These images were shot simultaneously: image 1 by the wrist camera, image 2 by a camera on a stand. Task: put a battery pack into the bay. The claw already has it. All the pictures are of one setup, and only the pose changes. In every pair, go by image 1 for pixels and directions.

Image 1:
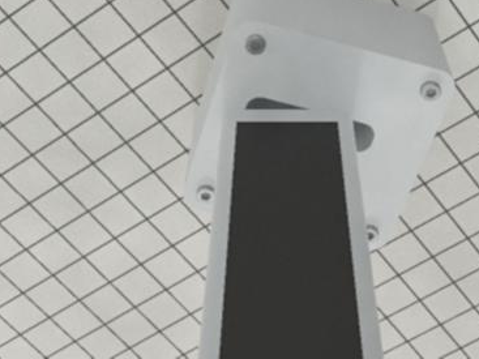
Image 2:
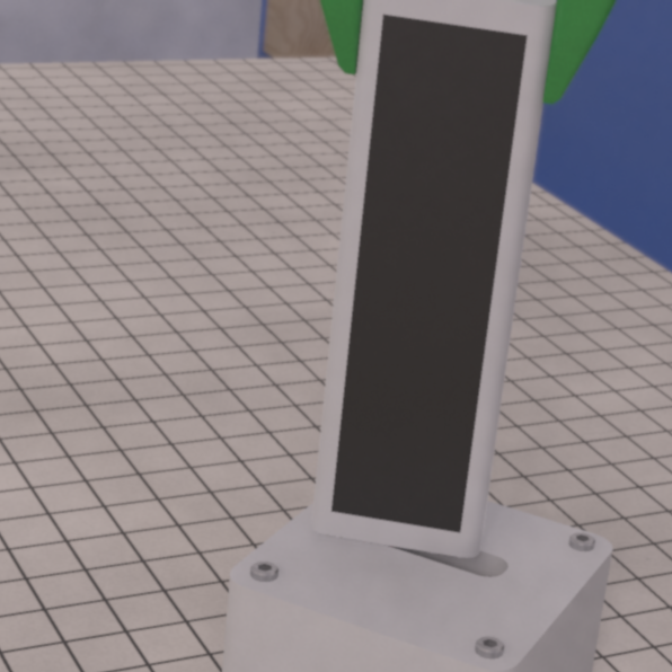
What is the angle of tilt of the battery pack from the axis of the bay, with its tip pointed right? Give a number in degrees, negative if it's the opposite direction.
0

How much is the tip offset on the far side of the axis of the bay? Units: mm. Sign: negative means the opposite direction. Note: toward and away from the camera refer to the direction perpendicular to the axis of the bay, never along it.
-1.0

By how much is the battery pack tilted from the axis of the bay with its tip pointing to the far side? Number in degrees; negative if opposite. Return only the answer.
0

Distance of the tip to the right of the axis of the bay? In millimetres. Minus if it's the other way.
-5.2

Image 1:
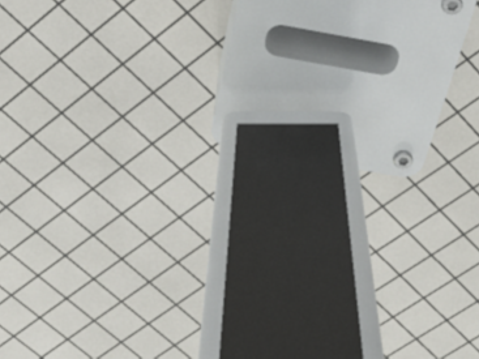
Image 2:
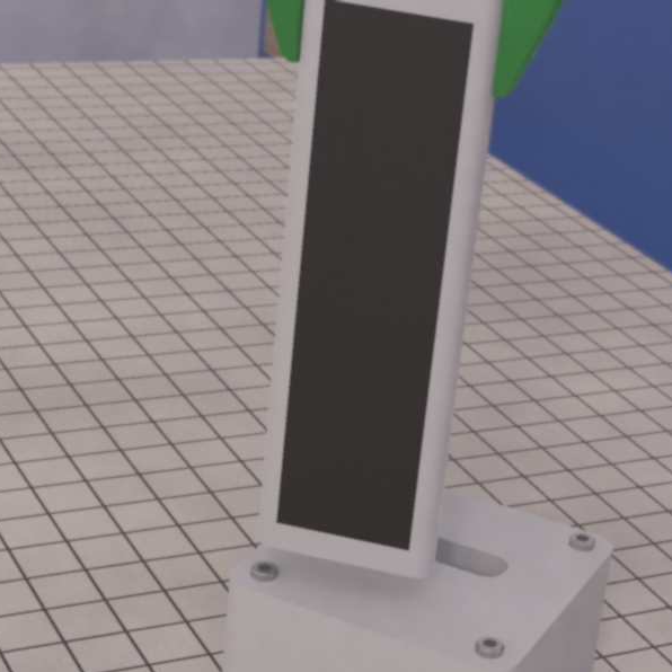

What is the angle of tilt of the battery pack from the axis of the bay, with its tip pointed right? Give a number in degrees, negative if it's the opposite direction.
0

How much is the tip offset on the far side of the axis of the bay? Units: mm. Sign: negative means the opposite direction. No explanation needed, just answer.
16.4

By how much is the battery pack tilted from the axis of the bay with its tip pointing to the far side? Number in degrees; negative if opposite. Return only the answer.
0

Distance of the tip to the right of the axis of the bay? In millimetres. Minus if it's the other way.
-11.4

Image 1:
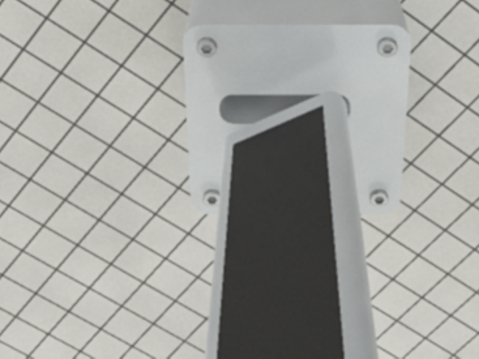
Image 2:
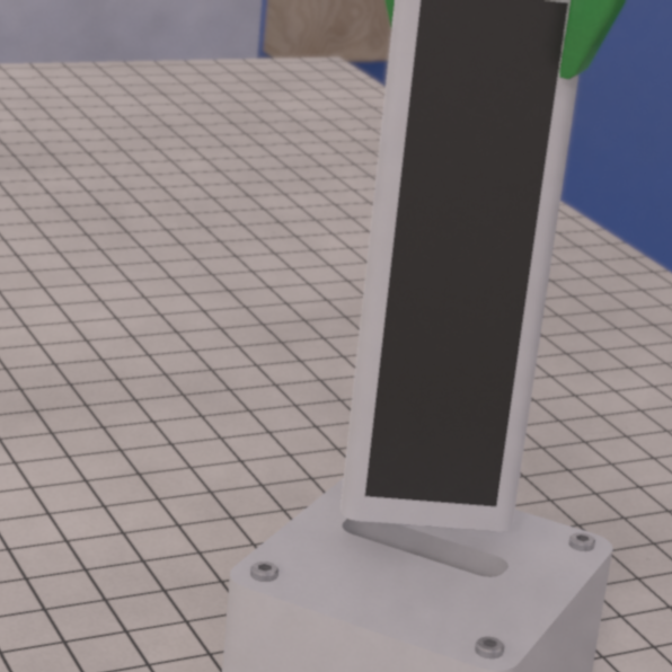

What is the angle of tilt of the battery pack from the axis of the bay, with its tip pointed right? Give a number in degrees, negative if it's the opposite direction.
0

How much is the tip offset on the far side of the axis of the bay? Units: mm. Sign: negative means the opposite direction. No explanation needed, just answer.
0.4

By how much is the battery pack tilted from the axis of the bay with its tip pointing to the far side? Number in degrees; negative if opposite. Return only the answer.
0

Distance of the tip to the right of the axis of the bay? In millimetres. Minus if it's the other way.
-0.1

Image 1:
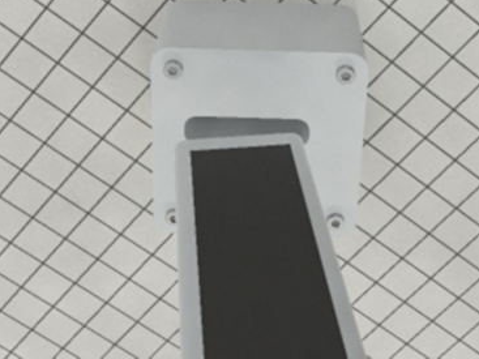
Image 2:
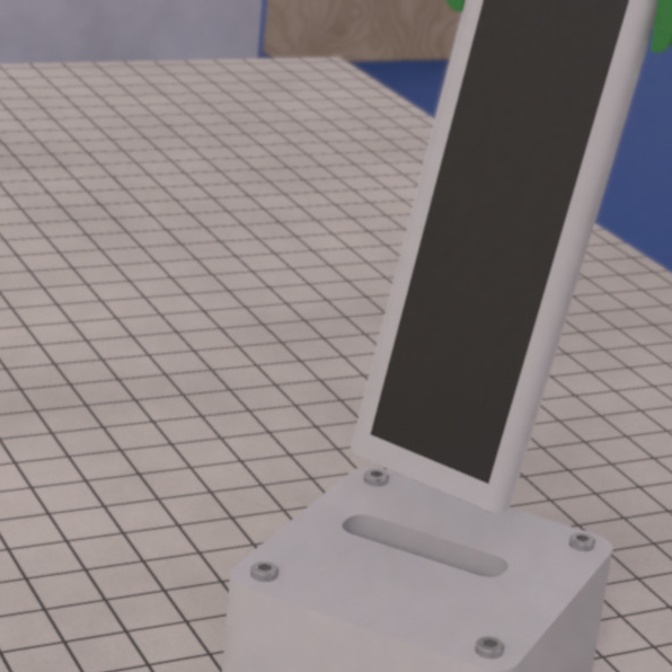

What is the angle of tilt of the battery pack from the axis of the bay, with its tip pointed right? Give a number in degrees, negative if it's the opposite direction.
-7

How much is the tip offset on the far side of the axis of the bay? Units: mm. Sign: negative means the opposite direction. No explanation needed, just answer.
-2.5

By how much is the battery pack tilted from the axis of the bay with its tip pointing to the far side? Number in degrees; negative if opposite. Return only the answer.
2

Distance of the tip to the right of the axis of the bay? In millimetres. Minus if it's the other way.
-1.6

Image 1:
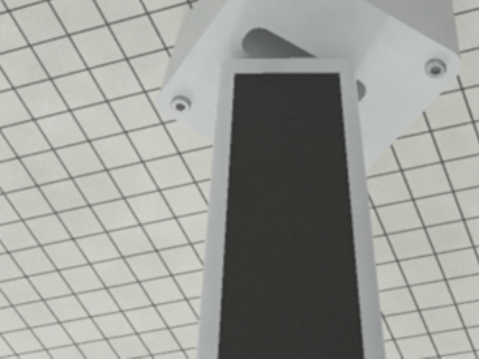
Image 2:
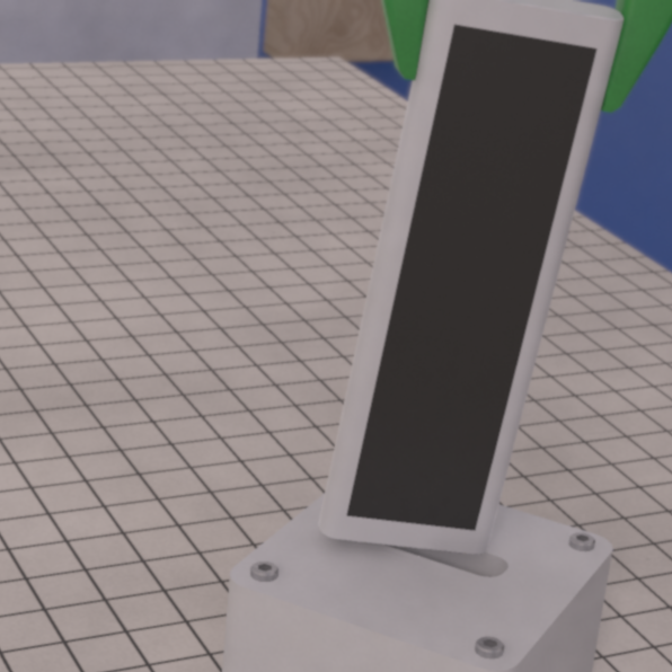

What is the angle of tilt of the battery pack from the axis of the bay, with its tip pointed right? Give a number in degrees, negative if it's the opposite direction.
-5

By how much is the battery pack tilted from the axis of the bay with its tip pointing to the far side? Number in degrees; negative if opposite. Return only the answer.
-3

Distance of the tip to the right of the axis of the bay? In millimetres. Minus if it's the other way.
-3.9

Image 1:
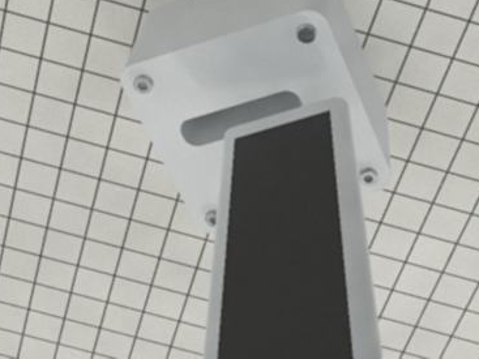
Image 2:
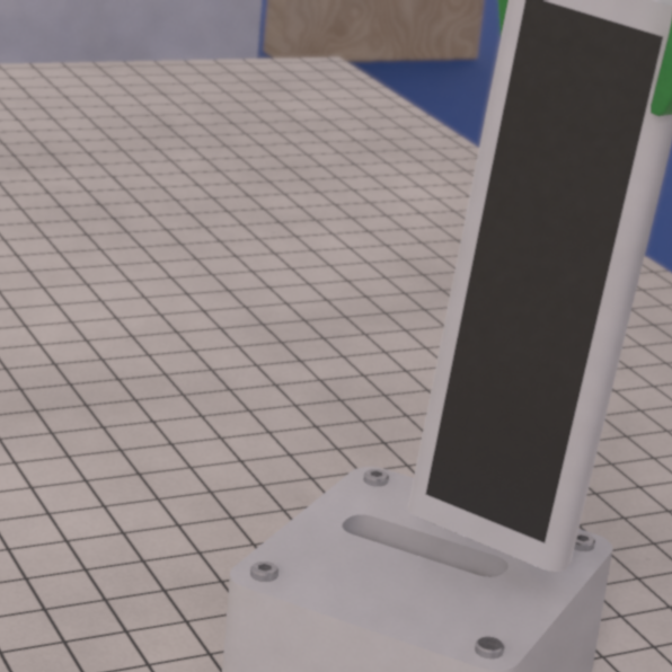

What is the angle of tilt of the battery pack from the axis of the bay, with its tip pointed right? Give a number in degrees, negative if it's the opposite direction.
-4

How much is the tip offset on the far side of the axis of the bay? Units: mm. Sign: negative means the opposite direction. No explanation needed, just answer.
-4.8

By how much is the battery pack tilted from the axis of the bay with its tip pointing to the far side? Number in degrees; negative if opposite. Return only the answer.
2

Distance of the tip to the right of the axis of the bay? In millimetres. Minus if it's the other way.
11.1
